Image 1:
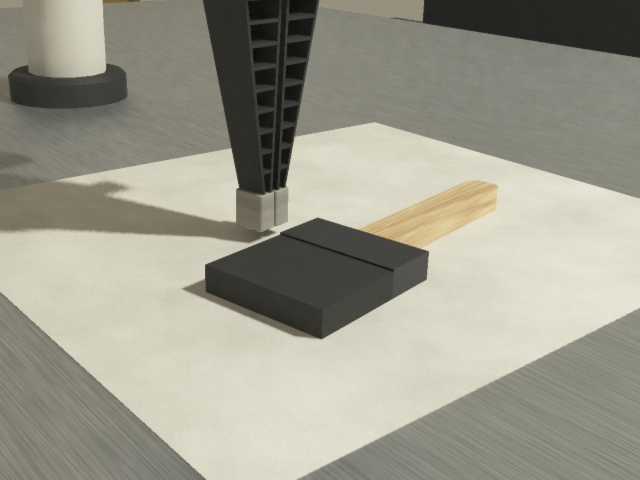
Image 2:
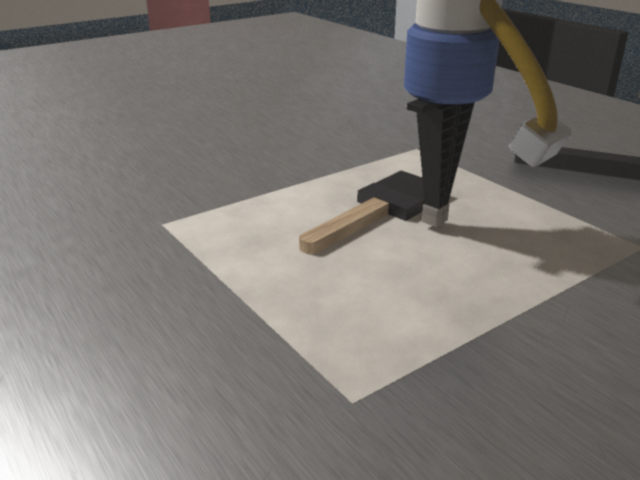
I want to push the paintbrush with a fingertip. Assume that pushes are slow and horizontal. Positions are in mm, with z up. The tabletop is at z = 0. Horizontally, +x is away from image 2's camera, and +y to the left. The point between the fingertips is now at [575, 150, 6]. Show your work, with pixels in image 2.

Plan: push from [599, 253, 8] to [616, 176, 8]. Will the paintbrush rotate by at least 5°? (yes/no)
Center of mass: [383, 204]
Path: [322, 207] to [402, 199]
Looking along the push, its line passes 1 mm left of the center of mass.
That leaves almost no lever to turn it.
Answer: no
